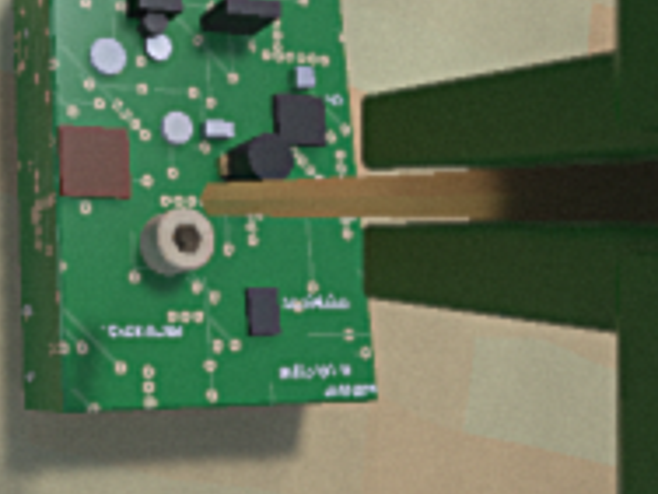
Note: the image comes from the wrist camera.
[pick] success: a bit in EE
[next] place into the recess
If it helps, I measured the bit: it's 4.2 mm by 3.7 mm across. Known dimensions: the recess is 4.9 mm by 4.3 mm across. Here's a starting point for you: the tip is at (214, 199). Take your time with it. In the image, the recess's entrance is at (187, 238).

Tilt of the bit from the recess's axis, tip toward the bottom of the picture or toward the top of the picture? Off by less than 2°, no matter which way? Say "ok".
up

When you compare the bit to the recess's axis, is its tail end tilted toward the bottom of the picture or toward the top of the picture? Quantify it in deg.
10.0° down

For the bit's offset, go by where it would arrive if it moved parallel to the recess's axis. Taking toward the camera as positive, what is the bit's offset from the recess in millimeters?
7 mm

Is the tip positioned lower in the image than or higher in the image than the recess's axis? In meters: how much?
0.004 m higher

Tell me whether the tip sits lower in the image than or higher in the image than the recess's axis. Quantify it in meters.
0.004 m higher

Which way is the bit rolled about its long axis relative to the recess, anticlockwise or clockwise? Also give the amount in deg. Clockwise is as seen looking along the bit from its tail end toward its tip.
Hard to tell from this view: somewhere between 20.0° clockwise and 12.0° anticlockwise. A closer look or another angle would help.

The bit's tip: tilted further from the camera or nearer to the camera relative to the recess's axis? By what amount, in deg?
3.2° further

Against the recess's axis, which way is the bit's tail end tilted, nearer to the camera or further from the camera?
nearer
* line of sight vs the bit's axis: 30.4°
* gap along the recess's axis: 0.021 m
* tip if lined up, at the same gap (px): (271, 212)
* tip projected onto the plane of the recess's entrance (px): (137, 227)
